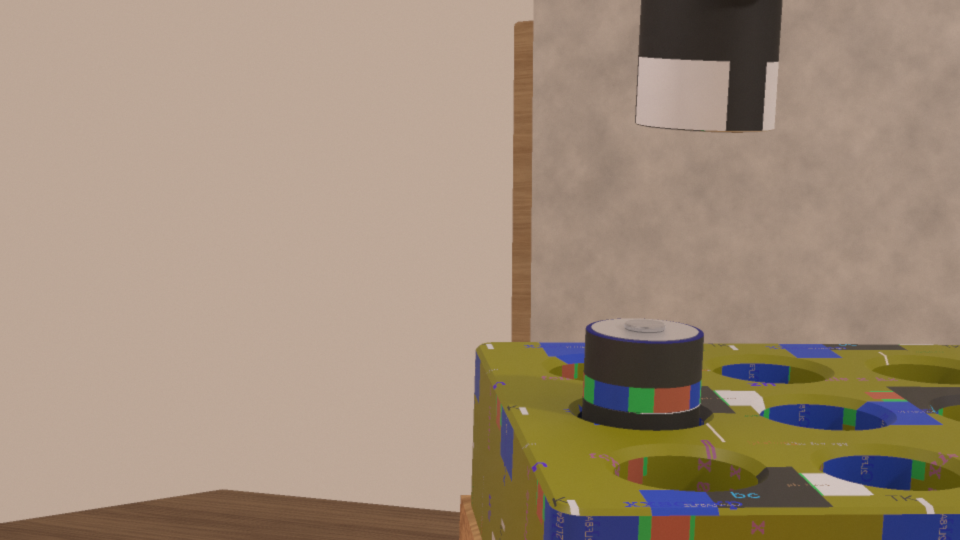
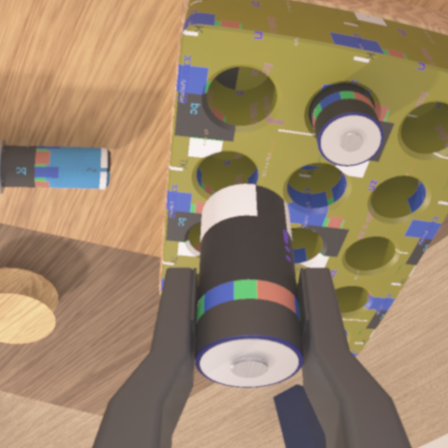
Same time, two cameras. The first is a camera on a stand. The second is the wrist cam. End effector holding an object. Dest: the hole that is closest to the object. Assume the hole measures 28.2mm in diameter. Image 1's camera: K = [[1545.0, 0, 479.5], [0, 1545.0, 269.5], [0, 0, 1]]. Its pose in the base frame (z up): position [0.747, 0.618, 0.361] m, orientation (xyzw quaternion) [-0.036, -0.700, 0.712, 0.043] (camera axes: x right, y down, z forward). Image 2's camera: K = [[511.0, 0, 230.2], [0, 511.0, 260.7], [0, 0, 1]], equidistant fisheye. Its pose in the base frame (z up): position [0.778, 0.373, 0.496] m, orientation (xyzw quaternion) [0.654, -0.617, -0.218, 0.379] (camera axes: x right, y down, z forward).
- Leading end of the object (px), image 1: (704, 127)
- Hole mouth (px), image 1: (685, 466)
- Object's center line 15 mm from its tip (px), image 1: (708, 46)
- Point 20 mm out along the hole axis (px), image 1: (691, 366)
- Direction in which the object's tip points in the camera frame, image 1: [-0.03, 0.99, 0.17]
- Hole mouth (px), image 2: (242, 99)
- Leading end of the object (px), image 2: (245, 216)
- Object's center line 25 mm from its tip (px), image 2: (247, 282)
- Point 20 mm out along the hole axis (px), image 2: (243, 128)
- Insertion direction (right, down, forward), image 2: [0.00, -0.76, 0.65]
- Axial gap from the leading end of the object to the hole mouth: 66.1 mm
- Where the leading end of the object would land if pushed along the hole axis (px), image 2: (241, 99)
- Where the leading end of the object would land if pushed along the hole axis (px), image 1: (685, 466)
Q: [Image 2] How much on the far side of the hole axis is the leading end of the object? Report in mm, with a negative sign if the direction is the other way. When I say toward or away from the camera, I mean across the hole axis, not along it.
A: 0.0
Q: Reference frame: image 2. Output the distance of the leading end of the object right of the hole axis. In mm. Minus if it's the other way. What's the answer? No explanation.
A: -0.1
